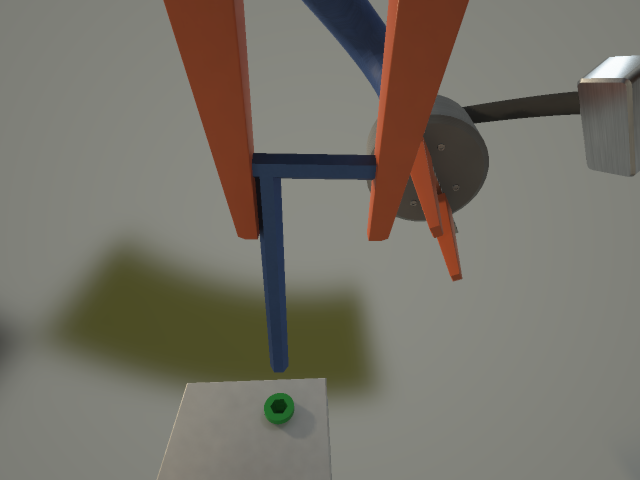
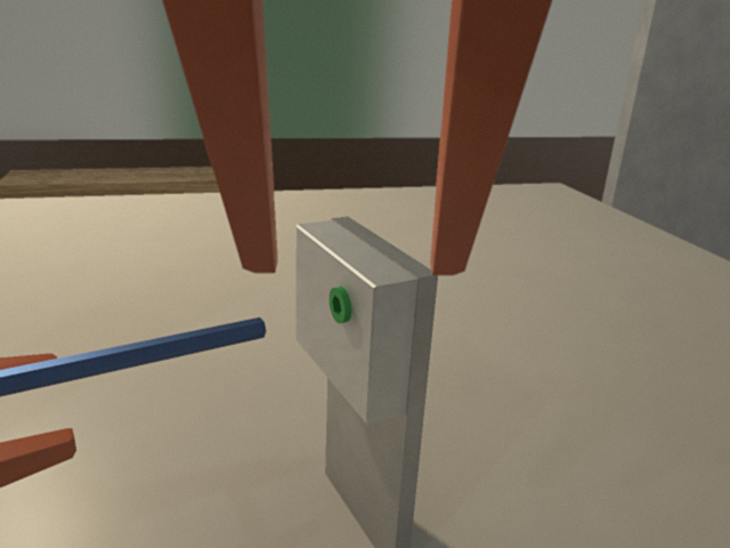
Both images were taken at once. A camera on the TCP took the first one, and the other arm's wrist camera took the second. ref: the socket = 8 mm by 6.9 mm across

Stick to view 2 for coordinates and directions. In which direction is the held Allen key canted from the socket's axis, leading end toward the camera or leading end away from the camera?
away
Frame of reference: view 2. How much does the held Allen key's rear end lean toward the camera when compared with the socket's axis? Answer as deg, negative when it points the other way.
2
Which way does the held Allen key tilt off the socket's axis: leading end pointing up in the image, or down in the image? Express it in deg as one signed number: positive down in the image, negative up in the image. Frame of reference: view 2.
-1
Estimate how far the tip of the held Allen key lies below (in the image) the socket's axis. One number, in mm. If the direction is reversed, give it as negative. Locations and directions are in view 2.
2.5
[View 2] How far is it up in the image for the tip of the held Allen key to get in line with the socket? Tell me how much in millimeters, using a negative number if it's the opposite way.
2.5
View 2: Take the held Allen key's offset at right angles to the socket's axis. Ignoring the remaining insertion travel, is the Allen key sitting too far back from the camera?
No.
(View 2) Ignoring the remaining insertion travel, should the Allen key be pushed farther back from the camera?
Yes.
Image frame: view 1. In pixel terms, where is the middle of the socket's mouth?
(279, 406)
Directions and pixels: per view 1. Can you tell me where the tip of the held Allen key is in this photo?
(279, 366)
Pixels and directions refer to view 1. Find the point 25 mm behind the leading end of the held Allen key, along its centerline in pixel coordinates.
(276, 321)
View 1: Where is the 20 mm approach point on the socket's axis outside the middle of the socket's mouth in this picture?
(275, 378)
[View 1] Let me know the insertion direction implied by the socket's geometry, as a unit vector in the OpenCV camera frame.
[0.02, 0.84, 0.54]
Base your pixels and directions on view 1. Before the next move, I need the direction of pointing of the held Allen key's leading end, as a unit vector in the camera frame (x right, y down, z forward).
[-0.02, 0.84, 0.54]
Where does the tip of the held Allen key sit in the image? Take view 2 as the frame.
(263, 327)
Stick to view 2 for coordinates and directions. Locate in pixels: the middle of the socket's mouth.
(336, 305)
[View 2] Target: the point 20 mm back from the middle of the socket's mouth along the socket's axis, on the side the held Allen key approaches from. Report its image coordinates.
(285, 315)
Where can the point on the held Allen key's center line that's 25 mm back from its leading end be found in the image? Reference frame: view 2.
(190, 342)
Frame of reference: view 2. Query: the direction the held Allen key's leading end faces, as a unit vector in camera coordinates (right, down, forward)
[0.86, -0.16, 0.48]
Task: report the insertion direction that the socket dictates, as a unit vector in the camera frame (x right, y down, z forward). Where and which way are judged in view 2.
[0.88, -0.15, 0.45]
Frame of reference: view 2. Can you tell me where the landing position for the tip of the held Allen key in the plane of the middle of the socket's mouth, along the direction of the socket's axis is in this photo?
(339, 312)
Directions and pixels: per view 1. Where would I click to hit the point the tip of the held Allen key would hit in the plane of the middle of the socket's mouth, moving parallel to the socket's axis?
(284, 409)
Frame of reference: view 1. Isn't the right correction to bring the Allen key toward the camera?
No
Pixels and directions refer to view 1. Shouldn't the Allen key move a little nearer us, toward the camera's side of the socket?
No
